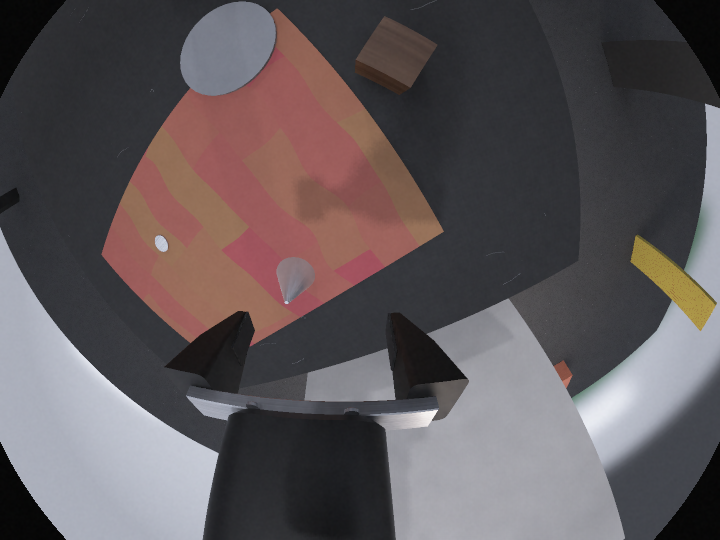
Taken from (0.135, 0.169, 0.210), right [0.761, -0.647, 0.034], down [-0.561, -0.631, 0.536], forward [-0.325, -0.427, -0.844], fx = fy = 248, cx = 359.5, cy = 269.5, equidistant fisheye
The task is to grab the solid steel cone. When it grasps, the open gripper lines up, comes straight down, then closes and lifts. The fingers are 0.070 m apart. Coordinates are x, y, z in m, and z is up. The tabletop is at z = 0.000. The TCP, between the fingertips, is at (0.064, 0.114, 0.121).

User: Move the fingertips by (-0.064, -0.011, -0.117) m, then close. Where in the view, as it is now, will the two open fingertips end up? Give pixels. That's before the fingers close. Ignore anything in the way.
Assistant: (261, 276) and (327, 276)

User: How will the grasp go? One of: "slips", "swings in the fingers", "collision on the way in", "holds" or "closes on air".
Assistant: holds

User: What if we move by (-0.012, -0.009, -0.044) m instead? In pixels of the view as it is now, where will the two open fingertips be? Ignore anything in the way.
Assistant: (271, 292) and (371, 292)

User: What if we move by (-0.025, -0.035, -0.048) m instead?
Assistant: (289, 318) and (380, 318)
